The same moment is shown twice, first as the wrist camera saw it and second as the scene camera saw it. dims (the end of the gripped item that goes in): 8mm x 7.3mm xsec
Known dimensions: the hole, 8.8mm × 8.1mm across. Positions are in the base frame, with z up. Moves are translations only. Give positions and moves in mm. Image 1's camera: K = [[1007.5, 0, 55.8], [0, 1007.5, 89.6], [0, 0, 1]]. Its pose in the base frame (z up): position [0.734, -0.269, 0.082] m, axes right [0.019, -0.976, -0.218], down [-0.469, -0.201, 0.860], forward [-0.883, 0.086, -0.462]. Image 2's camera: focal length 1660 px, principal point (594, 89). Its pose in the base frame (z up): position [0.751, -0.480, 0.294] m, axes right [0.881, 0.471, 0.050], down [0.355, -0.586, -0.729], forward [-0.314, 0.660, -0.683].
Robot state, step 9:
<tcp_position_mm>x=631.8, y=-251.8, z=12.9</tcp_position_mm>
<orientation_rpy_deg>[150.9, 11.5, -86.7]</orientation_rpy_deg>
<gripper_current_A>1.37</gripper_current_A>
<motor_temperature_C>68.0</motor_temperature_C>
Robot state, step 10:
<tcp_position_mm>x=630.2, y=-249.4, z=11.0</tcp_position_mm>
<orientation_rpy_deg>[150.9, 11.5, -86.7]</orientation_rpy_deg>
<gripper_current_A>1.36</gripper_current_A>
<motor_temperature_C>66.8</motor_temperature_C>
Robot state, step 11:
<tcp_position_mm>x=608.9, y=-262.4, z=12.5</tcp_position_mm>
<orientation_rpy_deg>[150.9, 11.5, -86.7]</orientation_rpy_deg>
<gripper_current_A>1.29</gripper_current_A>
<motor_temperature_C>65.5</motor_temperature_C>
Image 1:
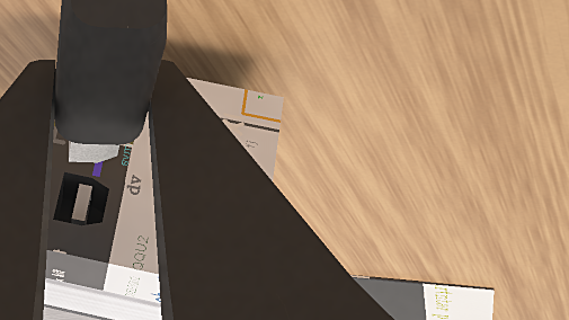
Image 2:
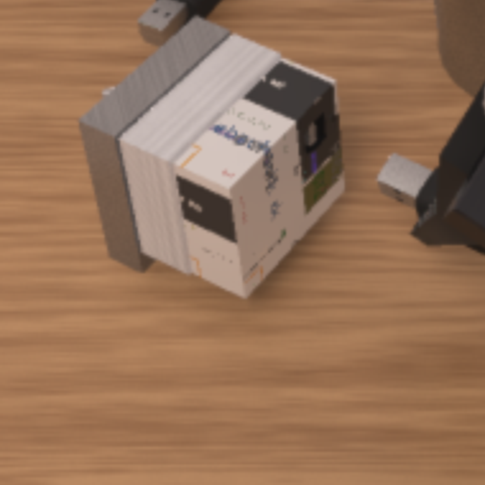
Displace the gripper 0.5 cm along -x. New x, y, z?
x=603.9, y=-262.4, z=12.5
